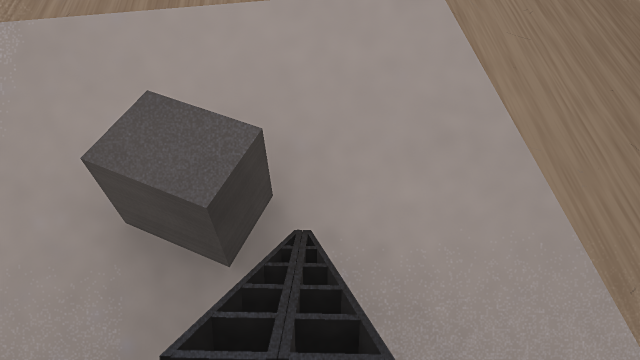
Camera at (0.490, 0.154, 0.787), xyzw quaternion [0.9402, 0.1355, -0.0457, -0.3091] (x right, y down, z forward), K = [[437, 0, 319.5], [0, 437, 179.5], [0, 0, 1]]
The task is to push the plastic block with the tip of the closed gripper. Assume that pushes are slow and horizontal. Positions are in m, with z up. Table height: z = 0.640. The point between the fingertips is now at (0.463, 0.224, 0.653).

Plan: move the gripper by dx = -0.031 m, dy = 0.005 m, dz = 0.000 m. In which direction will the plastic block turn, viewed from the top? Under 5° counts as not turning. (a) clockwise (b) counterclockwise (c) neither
c
